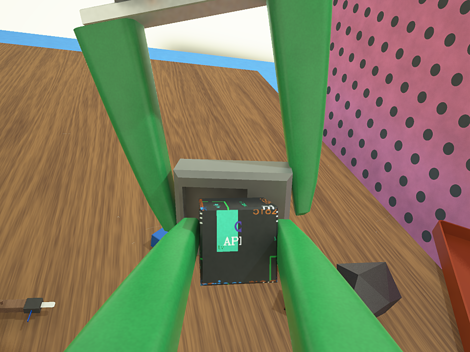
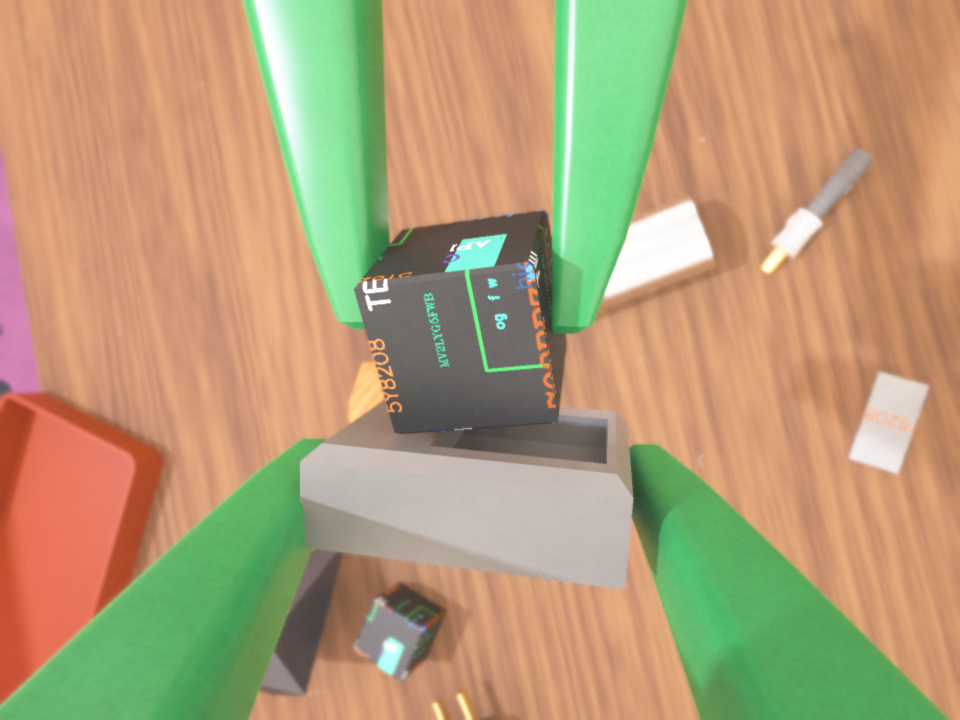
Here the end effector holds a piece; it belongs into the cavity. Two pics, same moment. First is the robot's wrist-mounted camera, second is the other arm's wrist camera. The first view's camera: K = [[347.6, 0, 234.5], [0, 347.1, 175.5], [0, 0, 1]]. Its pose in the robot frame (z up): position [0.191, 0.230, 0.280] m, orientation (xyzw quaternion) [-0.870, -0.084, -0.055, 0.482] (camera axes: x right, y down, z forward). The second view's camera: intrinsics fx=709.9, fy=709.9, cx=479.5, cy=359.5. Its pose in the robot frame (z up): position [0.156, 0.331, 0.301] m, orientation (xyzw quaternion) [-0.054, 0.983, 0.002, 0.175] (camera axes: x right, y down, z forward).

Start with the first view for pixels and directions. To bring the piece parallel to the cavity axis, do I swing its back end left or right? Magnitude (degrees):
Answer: 7° left
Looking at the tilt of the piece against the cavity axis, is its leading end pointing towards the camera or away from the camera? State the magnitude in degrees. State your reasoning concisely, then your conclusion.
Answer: Leading end at (231, 229)
20 mm back along its center line: (237, 241)
If it were straight, that would be at (227, 258)
The difference has a component of 16.3 px towards the camera
At about 2.38 px/mm, that's 16.3 / 2.38 = 6.8 mm
Its back end leans asin(6.8 / 20) = 20° that way, so its leading end points away from the camera
=> 20° away
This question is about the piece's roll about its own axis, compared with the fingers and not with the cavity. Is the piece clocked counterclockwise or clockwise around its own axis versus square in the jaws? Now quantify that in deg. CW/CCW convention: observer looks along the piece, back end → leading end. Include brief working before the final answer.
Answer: Across its leading end, its midline runs from (200, 230) to (261, 228)
Square in the fingers, that would run from (200, 229) to (261, 229)
So it's rolled about 1° counterclockwise
=> 1° counterclockwise
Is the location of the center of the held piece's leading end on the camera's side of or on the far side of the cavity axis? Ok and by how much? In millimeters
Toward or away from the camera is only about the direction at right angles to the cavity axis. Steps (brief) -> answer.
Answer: The first view: leading end at (231, 229), cavity at (215, 216)
The second view: leading end at (487, 388), cavity at (526, 431)
Let g be the gap along the axis, d the offset away from the first view's camera, and s the offset to the right in the first view
s ≈ 7.6 mm
In the first view it looks 3.6 mm out along the axis: 0.5 g + 0.87 d - 0.04 s = 3.6
In the second view it looks 6.8 mm out along the axis: 0.96 g + 0.26 d + 0.07 s = 6.8
Solving: g = 6.3 mm, d = 0.9 mm
=> 0.9 mm to the far side
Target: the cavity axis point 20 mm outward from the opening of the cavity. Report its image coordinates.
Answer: (208, 243)
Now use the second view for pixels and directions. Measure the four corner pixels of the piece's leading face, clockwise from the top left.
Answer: (434, 361), (563, 349), (554, 423), (400, 434)
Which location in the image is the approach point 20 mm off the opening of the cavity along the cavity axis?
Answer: (533, 313)
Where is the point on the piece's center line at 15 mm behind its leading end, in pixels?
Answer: (471, 309)
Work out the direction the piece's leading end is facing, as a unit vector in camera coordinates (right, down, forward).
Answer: [0.18, 0.88, 0.44]
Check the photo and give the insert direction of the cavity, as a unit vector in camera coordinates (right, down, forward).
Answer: [-0.05, 0.98, 0.18]
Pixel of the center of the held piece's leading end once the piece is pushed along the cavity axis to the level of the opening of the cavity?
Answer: (485, 424)
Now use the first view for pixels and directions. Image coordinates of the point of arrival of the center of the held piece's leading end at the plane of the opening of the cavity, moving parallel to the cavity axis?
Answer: (232, 221)
